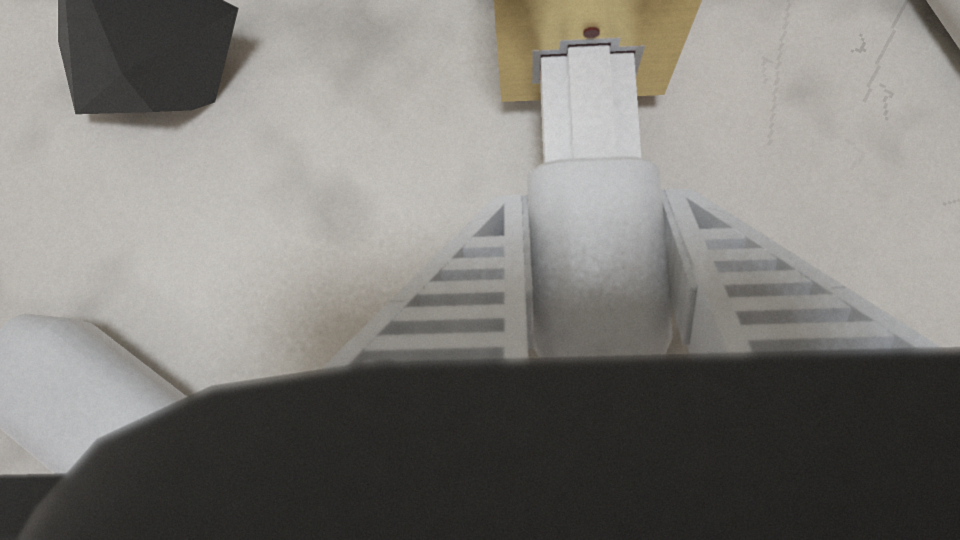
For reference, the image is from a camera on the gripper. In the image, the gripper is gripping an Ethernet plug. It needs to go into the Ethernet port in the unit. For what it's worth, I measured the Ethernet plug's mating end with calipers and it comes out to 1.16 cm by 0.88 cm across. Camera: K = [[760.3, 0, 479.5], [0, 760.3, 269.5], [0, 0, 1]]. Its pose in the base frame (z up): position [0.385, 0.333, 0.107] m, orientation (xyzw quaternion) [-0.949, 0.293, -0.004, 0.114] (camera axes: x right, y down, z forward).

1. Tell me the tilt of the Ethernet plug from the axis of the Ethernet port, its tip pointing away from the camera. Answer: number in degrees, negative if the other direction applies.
0

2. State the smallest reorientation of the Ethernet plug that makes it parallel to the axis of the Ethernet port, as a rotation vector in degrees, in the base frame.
[0, 0, 0]

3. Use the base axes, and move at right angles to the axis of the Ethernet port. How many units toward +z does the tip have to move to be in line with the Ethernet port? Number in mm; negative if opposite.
0.0

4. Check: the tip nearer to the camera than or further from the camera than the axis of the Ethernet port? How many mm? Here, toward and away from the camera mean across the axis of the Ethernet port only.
0.0 mm

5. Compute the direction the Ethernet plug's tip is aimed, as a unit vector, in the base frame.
[0.54, 0.84, 0.00]

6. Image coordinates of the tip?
[585, 66]

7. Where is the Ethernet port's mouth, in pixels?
[586, 65]

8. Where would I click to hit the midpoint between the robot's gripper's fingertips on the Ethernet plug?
[591, 219]

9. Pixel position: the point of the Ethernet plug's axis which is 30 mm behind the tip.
[597, 292]

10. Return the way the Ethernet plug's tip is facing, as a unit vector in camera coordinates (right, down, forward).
[-0.02, -0.98, 0.22]

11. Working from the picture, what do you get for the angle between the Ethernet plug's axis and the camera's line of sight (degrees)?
63°

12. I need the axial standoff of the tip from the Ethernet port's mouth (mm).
0.2 mm

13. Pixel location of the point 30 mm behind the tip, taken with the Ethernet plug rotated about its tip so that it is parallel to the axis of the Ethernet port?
[597, 292]

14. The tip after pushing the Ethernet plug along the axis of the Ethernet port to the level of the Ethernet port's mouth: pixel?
[585, 65]
